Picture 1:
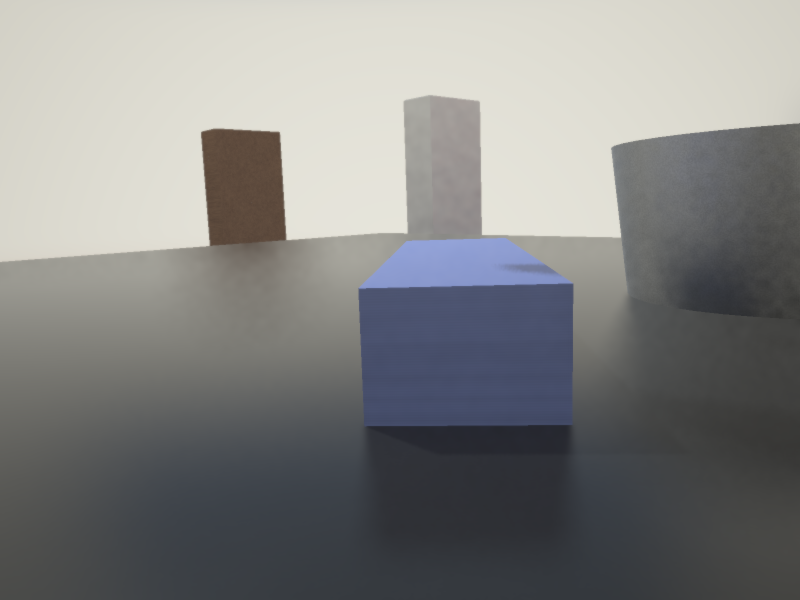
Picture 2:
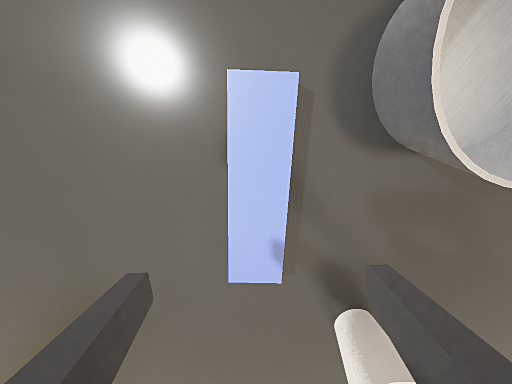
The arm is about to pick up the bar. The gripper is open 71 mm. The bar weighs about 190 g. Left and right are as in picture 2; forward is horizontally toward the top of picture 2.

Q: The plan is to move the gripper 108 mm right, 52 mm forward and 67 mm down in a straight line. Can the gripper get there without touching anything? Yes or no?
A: Yes
